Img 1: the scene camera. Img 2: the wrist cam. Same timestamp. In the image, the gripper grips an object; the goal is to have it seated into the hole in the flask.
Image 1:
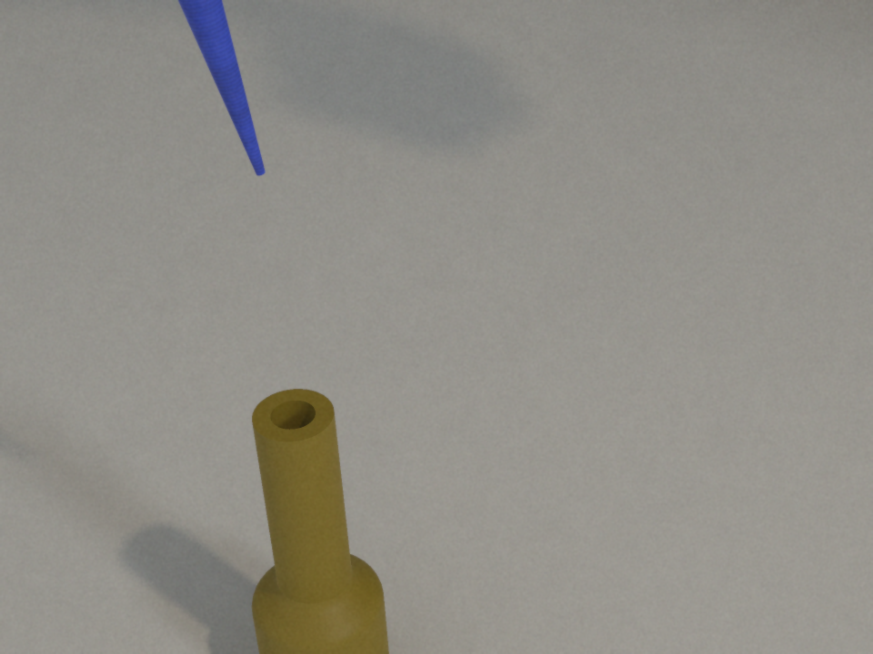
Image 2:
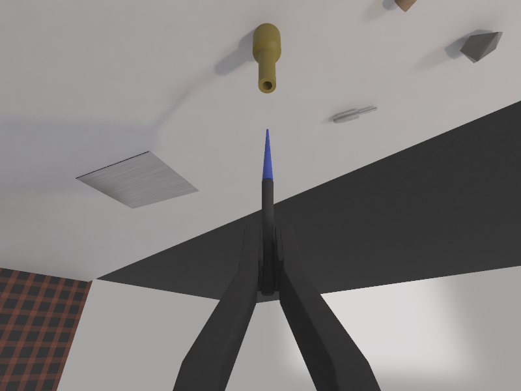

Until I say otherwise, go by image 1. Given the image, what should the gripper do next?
Swing the object's tail end 10° to the right, pivoting on its tip. Then guide it straight in.
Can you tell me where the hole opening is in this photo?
(293,414)
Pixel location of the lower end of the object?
(260,173)
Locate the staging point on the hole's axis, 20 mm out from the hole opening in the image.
(278,304)
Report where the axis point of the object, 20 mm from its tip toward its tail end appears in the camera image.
(212,35)
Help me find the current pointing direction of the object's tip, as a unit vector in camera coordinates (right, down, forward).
[0.21, 0.76, 0.61]
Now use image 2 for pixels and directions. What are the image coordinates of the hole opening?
(267,85)
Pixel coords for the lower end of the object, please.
(267,129)
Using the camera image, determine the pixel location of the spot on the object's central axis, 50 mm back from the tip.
(267,209)
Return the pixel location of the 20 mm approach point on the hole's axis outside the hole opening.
(267,105)
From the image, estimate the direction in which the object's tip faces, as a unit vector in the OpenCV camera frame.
[0.01, -0.94, 0.35]
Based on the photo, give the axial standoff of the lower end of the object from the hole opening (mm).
40.9 mm
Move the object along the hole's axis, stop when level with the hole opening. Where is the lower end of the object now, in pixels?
(267,85)
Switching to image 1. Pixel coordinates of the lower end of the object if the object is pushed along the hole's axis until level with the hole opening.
(292,414)
